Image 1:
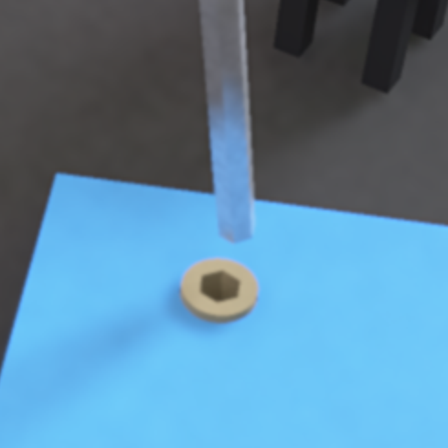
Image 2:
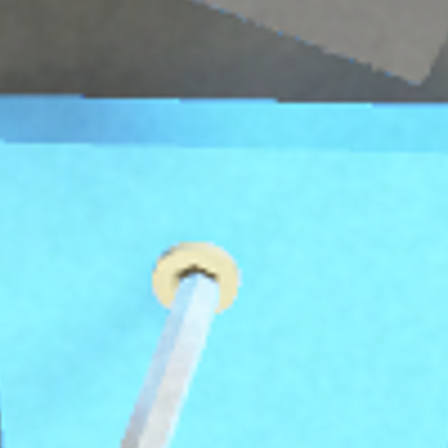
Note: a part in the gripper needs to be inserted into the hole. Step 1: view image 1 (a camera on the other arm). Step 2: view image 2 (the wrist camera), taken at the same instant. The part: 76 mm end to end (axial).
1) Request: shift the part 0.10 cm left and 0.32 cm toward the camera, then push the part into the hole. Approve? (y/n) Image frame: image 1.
No. Tilt the part's tail end 8 degrees right, pivoting on its tip. Turn it 3 degrees counterclockwise, as seen from its tail end. Then make that move, and guide it straight in.
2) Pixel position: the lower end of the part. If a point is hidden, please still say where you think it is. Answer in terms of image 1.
(237, 231)
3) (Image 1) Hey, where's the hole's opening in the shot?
(219, 286)
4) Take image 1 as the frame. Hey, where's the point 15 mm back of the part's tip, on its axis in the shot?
(229, 116)
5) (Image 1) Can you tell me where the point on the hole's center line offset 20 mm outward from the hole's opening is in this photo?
(238, 138)
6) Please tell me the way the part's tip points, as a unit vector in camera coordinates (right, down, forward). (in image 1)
[0.14, 0.64, 0.75]
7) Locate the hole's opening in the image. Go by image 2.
(195, 284)
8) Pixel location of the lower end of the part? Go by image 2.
(200, 289)
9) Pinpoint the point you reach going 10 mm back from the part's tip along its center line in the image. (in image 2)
(174, 363)
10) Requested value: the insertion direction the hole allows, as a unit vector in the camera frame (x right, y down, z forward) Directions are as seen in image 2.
[0.11, -0.62, 0.78]
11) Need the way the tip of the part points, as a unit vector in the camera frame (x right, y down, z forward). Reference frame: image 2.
[0.25, -0.61, 0.75]
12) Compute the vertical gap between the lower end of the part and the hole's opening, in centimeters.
0.48 cm
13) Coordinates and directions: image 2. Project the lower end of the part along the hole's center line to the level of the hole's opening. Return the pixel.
(204, 256)
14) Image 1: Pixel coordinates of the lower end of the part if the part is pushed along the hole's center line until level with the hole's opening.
(232, 264)
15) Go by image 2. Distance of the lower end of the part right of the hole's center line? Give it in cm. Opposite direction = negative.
+0.05
